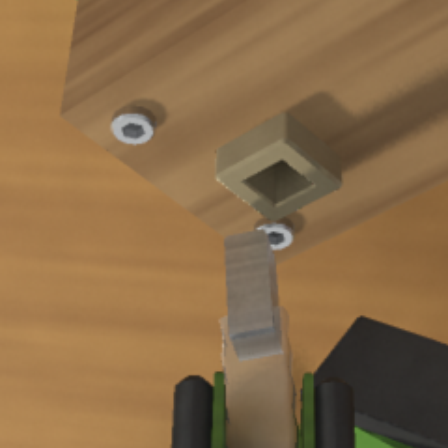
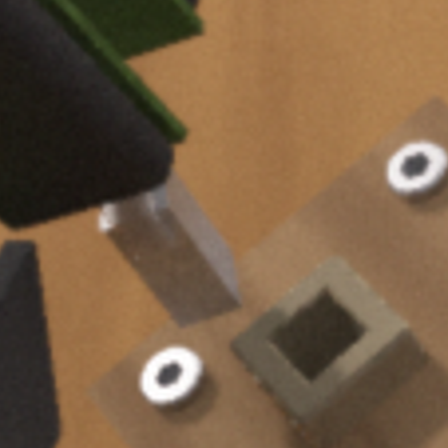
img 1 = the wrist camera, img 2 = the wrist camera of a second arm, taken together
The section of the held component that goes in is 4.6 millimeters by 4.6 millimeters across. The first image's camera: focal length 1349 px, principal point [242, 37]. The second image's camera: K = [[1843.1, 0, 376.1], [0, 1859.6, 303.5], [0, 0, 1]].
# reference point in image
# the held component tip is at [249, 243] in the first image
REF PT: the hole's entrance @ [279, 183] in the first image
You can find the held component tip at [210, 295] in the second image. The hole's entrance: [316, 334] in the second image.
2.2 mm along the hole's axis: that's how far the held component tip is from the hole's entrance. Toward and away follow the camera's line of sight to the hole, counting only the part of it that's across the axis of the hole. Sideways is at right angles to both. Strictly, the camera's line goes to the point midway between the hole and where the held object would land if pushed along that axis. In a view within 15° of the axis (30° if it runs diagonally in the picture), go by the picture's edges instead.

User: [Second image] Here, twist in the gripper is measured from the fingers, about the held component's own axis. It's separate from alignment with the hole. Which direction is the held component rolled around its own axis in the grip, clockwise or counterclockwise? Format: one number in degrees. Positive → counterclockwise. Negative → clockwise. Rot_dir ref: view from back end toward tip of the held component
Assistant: 13.6

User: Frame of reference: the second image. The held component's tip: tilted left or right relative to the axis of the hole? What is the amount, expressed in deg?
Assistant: Left, 0.7 degrees

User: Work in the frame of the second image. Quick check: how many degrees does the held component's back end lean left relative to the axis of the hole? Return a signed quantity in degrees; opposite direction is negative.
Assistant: -0.7

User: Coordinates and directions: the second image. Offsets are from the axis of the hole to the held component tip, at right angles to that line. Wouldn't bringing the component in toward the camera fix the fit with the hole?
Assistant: Yes

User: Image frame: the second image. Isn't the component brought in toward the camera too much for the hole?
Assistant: No

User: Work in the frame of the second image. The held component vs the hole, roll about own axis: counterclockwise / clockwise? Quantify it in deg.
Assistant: Clockwise, 26.4 degrees

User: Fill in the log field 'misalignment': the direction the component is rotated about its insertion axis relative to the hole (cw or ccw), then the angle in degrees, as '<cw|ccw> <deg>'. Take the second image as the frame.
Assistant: cw 26.4

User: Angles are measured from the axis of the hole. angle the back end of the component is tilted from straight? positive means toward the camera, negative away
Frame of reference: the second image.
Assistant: +4.9°

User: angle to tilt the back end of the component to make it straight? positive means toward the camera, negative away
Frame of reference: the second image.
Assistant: -4.9°

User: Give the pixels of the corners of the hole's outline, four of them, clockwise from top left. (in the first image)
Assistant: [244, 181], [282, 160], [313, 186], [275, 206]

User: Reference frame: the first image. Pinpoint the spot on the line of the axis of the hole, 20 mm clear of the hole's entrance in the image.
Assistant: [279, 346]

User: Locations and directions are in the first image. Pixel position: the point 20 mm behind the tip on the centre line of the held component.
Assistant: [260, 401]

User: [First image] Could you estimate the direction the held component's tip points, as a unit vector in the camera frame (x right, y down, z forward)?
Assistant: [-0.05, -0.65, 0.76]

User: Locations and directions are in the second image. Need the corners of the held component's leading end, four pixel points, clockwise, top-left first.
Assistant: [181, 281], [232, 263], [239, 309], [187, 326]

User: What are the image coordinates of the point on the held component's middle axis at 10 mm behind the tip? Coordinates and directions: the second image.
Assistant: [151, 216]

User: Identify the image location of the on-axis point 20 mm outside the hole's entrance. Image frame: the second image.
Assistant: [188, 154]

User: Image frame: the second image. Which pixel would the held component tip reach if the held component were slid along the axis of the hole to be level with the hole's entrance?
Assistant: [223, 312]

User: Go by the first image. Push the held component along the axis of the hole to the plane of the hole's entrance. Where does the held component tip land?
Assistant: [249, 227]

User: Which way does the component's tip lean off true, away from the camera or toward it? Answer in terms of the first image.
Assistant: Away

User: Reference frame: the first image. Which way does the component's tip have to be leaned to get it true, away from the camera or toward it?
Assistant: Toward
